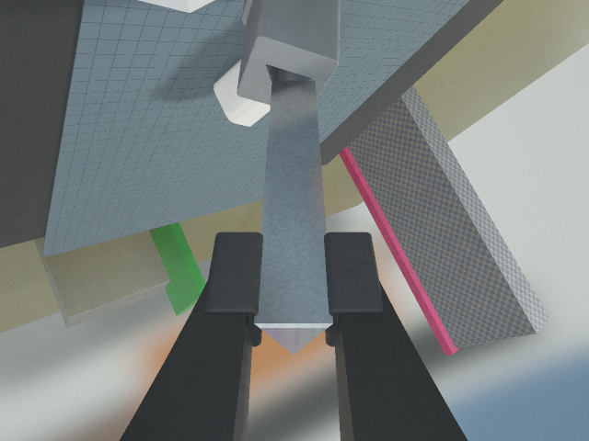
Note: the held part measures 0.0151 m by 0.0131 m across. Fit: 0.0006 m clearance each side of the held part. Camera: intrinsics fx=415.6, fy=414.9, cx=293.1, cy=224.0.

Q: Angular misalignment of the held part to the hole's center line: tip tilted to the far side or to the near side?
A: Far side

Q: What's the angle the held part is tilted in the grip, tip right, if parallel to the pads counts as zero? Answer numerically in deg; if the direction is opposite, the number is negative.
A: 0

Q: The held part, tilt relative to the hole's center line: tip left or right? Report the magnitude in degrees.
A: 2° left

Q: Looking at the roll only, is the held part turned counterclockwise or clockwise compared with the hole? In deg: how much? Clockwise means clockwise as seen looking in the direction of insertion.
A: 21° counterclockwise

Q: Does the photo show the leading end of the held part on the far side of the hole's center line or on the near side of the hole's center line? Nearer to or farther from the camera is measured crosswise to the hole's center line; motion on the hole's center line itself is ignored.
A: Far side

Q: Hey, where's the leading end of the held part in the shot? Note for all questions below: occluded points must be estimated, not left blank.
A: (293, 90)

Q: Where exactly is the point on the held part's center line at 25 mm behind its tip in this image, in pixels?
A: (293, 130)

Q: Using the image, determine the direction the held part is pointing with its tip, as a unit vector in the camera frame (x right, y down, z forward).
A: [0.00, -0.72, 0.69]

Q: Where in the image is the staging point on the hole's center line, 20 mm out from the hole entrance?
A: (280, 127)

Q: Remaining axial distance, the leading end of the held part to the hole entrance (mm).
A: 1.9 mm

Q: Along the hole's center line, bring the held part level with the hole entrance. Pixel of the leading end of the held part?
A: (293, 86)

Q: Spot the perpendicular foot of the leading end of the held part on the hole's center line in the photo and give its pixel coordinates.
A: (284, 84)

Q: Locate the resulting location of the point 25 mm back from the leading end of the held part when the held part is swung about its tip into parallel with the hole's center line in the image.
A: (289, 150)
